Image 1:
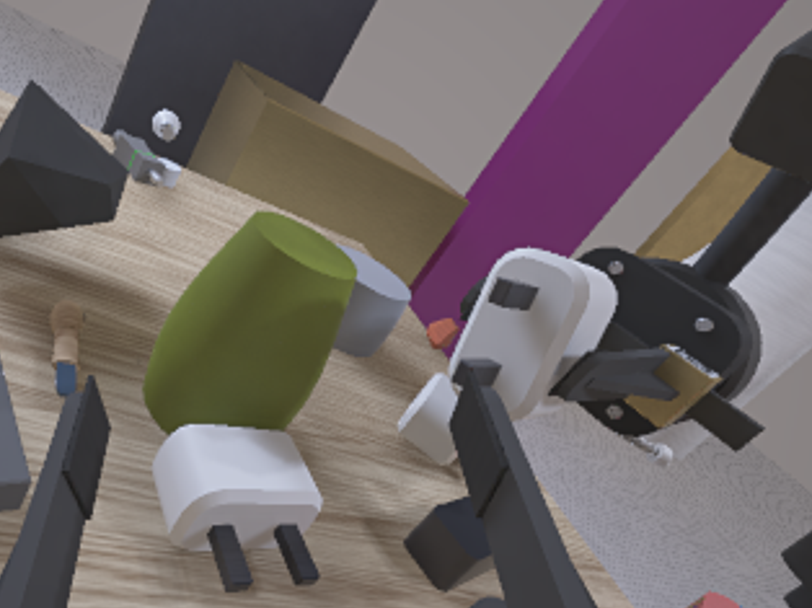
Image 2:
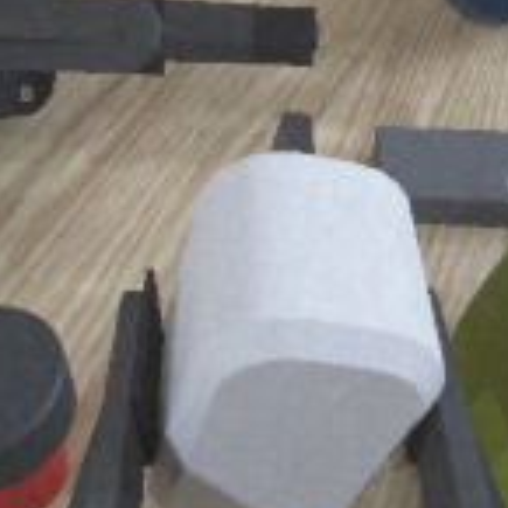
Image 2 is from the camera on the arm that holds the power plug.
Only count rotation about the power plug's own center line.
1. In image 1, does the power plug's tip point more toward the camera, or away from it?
Toward

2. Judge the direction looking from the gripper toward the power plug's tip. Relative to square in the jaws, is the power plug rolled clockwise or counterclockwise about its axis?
Clockwise
